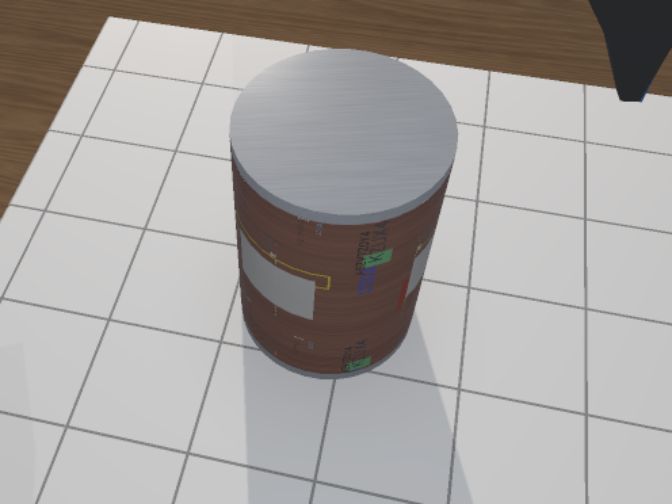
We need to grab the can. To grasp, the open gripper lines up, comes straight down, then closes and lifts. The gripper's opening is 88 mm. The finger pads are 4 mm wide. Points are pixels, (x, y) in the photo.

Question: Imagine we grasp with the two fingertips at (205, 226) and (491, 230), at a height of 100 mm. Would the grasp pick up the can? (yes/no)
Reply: no
